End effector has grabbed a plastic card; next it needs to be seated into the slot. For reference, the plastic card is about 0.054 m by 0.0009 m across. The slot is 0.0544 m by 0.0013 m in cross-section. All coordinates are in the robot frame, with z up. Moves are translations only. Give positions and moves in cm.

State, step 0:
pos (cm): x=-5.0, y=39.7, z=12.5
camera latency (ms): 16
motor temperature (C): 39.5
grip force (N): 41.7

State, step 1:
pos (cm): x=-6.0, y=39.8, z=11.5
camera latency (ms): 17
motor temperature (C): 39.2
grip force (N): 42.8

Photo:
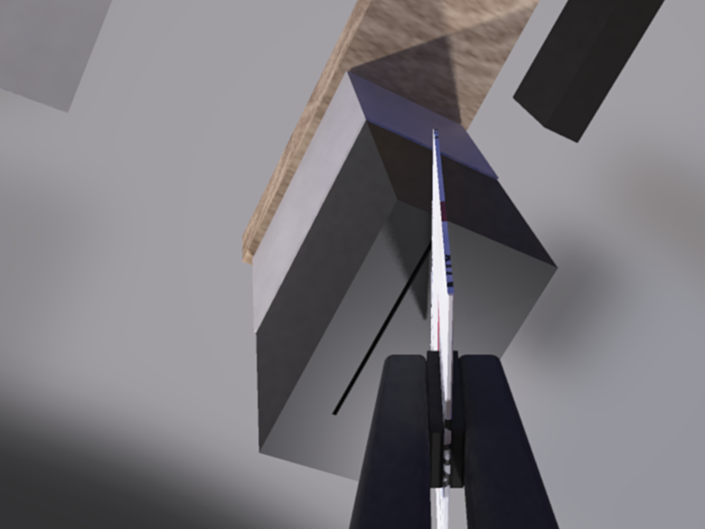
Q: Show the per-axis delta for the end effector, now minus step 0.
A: x=-1.0, y=0.1, z=-1.0
